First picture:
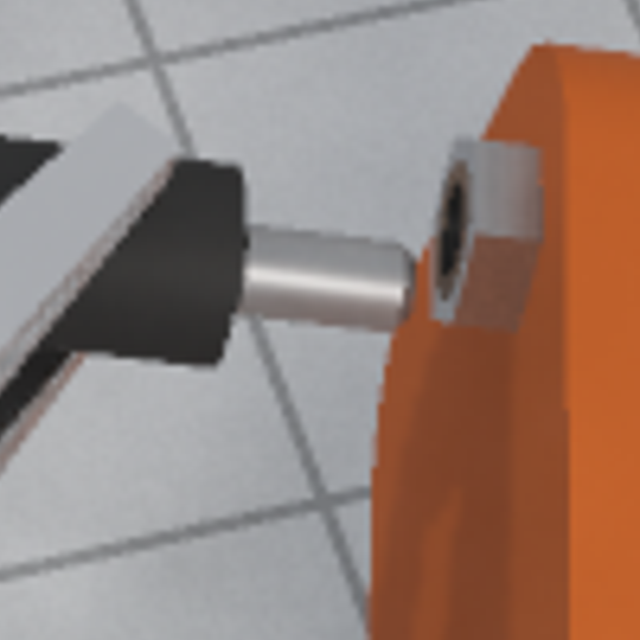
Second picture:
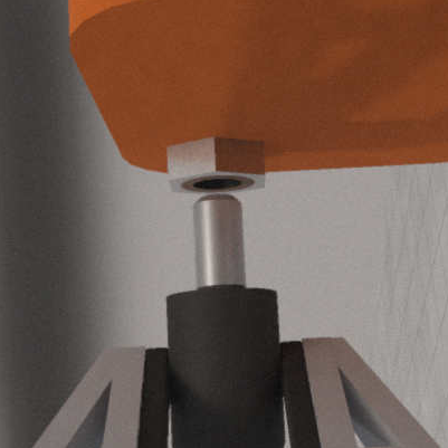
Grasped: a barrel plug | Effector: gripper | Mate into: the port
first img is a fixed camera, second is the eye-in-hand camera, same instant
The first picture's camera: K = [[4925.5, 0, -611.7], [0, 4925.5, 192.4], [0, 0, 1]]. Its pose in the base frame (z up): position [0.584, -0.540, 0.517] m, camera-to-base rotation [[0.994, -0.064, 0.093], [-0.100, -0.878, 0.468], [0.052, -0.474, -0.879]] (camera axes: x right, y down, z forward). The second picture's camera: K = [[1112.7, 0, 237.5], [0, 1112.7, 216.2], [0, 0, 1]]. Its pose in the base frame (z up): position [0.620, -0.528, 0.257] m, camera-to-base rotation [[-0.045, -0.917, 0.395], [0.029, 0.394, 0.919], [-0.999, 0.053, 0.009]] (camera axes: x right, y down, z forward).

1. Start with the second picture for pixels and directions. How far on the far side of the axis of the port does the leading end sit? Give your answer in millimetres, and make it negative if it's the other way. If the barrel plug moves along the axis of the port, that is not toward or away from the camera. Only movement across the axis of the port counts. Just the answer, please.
-4.4

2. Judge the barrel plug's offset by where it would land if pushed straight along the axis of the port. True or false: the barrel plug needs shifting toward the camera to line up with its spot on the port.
False

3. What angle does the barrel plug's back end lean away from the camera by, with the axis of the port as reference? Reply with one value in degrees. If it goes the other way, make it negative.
0
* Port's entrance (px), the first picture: (452, 229)
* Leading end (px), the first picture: (409, 289)
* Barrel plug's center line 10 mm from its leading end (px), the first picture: (241, 269)
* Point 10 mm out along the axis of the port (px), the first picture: (286, 209)
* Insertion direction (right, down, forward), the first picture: [0.99, 0.12, -0.01]
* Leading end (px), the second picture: (217, 197)
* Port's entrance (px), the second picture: (217, 184)
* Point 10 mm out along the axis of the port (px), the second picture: (221, 269)
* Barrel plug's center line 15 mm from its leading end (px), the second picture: (223, 331)
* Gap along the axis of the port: 2.6 mm
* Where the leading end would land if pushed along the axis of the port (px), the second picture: (215, 175)
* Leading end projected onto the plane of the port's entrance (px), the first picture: (452, 294)
